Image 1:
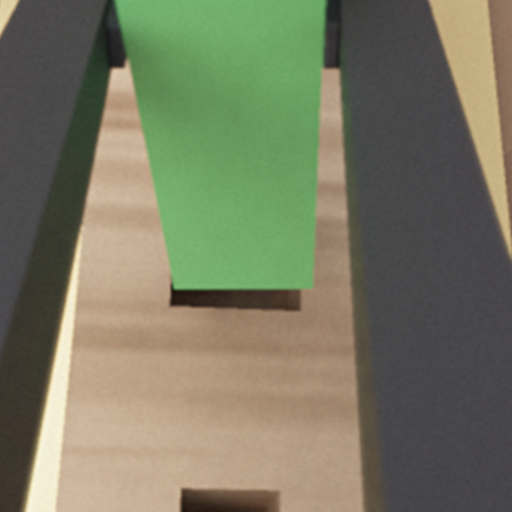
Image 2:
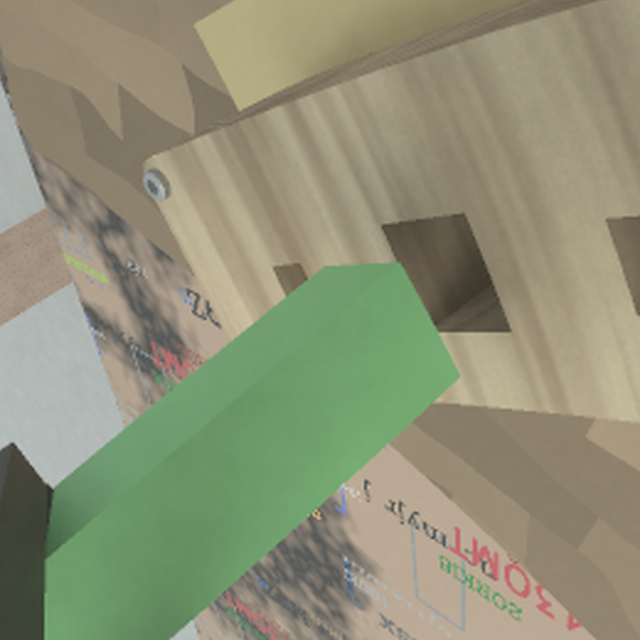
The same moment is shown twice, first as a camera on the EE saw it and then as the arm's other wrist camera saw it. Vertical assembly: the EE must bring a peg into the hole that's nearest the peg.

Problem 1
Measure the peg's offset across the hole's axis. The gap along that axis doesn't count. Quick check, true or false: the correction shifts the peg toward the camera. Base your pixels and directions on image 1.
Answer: False
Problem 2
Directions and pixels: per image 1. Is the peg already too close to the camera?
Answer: Yes
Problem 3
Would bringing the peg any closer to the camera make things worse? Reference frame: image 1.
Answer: Yes
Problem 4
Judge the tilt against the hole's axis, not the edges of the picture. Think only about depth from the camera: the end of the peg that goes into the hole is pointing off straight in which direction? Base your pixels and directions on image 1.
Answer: Toward the camera
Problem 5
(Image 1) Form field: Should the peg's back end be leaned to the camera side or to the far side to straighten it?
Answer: The back end should be leaned 2° to the camera side.
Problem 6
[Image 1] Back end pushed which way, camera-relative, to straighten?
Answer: Toward the camera.
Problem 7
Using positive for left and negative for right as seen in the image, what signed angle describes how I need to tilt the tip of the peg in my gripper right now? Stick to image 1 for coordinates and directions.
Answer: 7°
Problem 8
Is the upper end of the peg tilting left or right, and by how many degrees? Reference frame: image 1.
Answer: Left, 7 degrees
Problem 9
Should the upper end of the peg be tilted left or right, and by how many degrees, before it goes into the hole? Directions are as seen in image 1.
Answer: Right, 7 degrees
